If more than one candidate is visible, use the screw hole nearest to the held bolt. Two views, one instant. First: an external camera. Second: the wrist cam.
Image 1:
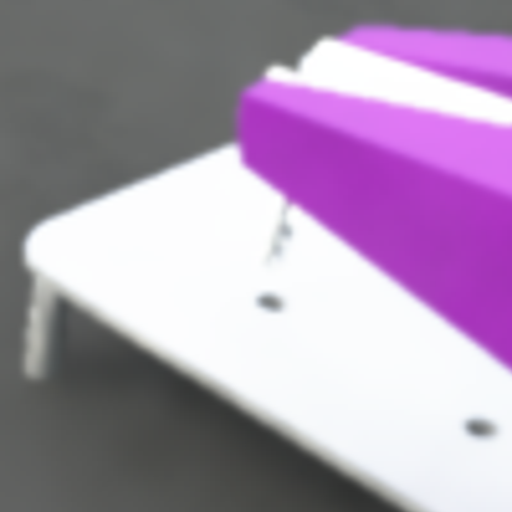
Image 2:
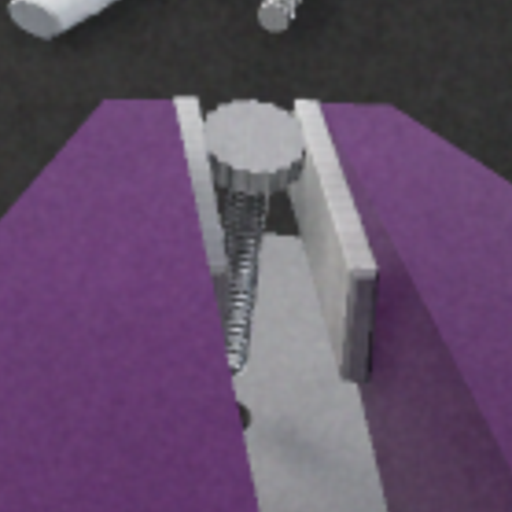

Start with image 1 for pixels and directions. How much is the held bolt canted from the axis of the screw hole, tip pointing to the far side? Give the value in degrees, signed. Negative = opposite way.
5

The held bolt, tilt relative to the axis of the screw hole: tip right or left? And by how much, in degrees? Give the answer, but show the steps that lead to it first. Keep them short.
Tip at (267, 262)
30 mm back along its center line: (337, 80)
If it were straight, that would be at (301, 61)
The difference has a component of 38.5 px right
At about 7.88 px/mm, that's 38.5 / 7.88 = 4.9 mm
Its top leans asin(4.9 / 30) = 9° that way, so its tip points left
Answer: 9 degrees left

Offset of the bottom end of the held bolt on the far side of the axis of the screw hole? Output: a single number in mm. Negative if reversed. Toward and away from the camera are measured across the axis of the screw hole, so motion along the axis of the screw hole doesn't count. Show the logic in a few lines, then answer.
Image 1: tip at (267, 262), screw hole at (271, 301)
Image 2: tip at (228, 362), screw hole at (227, 416)
Let g be the gap along the axis, d the offset away from image 1's camera, and s the offset to the right in image 1
s ≈ -1.4 mm
In image 1 it looks 5.0 mm out along the axis: 0.86 g + 0.51 d = 5.0
In image 2 it looks -0.3 mm across the axis (right is positive): 0.79 d + 0.62 s = -0.3
Solving: g = 5.4 mm, d = 0.7 mm
Answer: 0.7
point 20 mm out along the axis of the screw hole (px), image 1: (294, 171)
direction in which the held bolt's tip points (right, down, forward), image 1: [-0.26, 0.71, 0.65]
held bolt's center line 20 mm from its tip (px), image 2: (244, 220)
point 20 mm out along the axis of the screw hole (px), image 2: (239, 252)
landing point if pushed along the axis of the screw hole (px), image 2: (225, 404)
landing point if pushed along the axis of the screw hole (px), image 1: (261, 297)

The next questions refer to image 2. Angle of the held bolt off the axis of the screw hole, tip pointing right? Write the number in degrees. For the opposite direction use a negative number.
-2

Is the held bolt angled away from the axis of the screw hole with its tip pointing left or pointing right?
left
